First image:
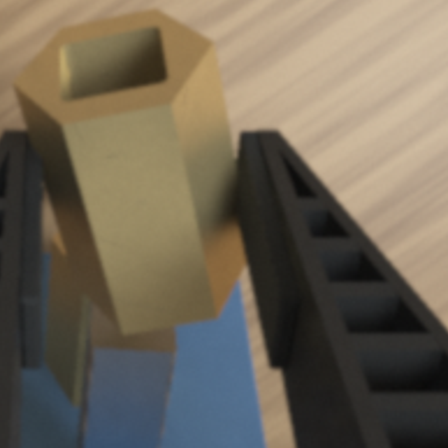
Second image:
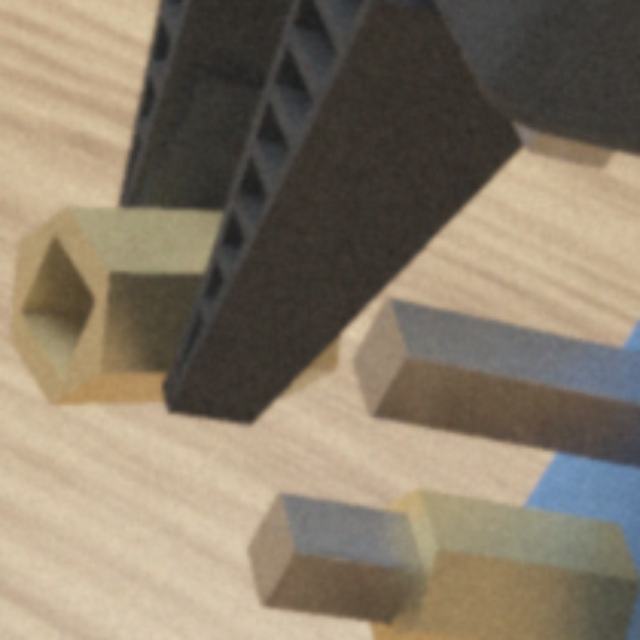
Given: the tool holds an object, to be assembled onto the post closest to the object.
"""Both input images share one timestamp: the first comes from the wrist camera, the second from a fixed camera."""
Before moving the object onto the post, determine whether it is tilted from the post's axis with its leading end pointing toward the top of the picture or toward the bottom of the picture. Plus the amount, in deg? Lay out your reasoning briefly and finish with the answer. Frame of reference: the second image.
Leading end at (295, 308)
30 mm back along its center line: (97, 306)
If it were straight, that would be at (79, 262)
The difference has a component of 39.8 px toward the bottom of the picture
At about 7.8 px/mm, that's 39.8 / 7.8 = 5.1 mm
Its back end leans asin(5.1 / 30) = 10° that way, so its leading end points toward the top of the picture
Final answer: up, 10°
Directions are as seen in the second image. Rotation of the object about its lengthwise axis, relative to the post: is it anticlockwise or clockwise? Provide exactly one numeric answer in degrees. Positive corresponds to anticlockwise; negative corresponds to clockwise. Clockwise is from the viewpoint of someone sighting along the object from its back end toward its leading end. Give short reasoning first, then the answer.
Across its leading end, its midline runs from (265, 368) to (326, 245)
Matched to the post, that would run from (264, 367) to (327, 247)
So it's rolled about 2° anticlockwise
Final answer: 2
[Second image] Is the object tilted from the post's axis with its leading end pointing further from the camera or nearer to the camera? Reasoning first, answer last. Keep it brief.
If it were straight, the object would be seen about 68° from end-on
It's seen about 55° from end-on
Its back end leans 68 - 55 = 13° nearer to the camera, so its leading end points further from the camera
Final answer: further
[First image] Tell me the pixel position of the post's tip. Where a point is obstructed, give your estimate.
(133, 317)
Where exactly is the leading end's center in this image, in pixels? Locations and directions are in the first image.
(163, 269)
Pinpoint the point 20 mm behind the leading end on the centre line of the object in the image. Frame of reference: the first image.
(136, 160)
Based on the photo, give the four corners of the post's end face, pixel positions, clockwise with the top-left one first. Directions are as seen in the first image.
(91, 284), (172, 289), (177, 353), (90, 347)
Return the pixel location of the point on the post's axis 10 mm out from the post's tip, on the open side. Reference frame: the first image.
(139, 269)
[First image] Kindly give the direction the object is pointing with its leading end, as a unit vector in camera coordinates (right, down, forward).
[0.23, 0.82, 0.53]
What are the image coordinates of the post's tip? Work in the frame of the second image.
(378, 356)
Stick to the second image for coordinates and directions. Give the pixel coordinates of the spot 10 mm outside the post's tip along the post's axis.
(312, 343)
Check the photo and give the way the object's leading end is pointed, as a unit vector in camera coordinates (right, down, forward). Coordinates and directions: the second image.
[0.67, -0.03, 0.74]
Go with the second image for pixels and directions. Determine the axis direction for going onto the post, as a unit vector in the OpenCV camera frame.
[0.80, 0.17, 0.58]
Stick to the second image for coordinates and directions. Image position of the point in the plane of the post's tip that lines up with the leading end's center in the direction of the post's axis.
(383, 326)
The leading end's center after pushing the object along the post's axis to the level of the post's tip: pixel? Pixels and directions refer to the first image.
(153, 334)
